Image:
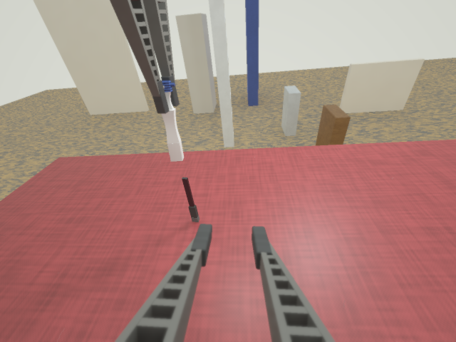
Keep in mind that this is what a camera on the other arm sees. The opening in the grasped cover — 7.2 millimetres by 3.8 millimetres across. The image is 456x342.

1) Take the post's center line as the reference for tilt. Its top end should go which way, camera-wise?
Toward the camera.
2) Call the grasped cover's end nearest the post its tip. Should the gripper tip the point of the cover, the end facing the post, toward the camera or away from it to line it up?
Away from it
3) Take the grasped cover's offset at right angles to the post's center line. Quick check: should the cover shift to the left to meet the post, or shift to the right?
It should shift to the right.
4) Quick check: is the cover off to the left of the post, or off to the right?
It's off to the left.
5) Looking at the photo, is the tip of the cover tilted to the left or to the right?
To the left.
